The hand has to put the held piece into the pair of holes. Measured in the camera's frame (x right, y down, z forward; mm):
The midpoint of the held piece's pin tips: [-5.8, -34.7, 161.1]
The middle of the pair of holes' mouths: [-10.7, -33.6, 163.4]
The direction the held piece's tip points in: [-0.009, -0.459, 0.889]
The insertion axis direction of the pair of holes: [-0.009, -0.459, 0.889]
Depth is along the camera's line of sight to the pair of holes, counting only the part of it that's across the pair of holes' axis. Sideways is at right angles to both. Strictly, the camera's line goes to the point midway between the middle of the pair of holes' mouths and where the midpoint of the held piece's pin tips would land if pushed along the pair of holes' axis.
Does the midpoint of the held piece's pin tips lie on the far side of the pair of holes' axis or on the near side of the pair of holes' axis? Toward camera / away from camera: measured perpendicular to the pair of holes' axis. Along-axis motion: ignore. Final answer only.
Near side
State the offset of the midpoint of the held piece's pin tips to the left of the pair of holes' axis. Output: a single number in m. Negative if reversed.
-0.0045
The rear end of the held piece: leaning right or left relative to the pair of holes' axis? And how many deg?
0.0°
